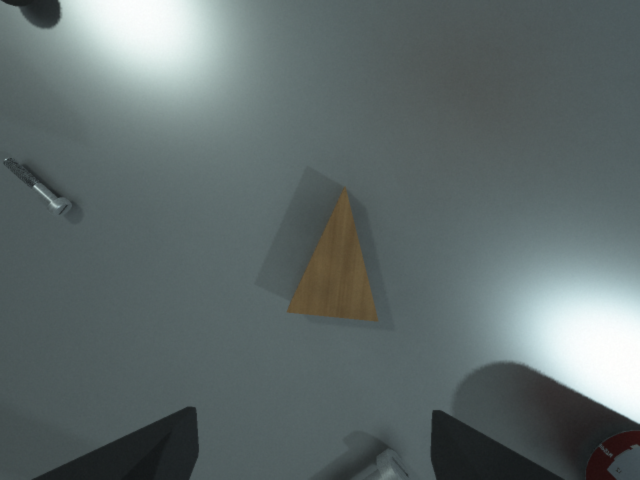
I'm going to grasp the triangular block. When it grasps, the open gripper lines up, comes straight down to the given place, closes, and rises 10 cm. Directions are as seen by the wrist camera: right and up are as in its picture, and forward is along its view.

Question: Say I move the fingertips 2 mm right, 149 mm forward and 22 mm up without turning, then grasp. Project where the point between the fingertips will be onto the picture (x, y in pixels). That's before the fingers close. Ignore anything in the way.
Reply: [320, 285]

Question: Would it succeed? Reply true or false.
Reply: false

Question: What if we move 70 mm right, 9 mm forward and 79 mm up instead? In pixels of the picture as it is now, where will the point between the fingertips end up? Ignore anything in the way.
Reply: [538, 164]

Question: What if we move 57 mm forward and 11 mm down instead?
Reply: [315, 384]

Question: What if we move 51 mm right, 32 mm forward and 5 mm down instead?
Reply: [447, 396]
